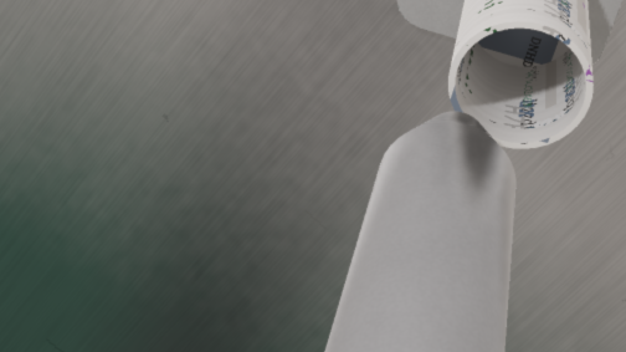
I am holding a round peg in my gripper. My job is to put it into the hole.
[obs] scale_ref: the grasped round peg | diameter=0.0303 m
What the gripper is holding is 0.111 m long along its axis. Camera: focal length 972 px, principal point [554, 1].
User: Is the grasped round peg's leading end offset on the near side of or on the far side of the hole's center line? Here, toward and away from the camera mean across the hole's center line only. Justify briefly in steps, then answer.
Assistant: Tip at [455, 137], hole at [520, 87]
Gap along the axis ≈ 10.6 mm
Pushed straight in, it lands at [459, 114]
Its miss has a component of 34.5 px to the far side
Scale that way ≈ 3.54 px/mm
Offset = 34.5 / 3.54 = 9.7 mm
So: Far side
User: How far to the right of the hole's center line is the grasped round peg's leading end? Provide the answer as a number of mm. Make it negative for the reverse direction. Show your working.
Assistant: Tip at [455, 137], hole at [520, 87]
Gap along the axis ≈ 10.6 mm
Pushed straight in, it lands at [459, 114]
Its miss has a component of 57.4 px left
Scale that way ≈ 4.08 px/mm
Offset = 57.4 / 4.08 = 14.1 mm
So: -14.1
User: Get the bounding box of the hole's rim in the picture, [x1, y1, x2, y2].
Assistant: [455, 28, 586, 142]
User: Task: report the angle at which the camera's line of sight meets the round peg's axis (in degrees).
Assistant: 33
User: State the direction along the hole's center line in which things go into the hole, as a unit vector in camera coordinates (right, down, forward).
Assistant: [0.00, -0.41, 0.91]
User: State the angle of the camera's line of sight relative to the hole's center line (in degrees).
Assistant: 29
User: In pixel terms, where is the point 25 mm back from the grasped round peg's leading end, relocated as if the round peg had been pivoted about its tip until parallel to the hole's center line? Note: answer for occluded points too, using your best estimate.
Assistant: [443, 201]
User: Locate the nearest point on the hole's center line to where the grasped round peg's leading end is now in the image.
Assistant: [519, 109]
